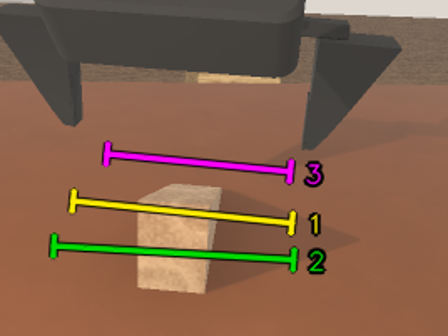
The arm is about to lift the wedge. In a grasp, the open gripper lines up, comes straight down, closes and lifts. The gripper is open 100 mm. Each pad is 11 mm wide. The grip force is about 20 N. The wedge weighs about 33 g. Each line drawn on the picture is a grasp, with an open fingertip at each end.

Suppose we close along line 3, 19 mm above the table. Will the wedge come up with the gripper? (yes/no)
no
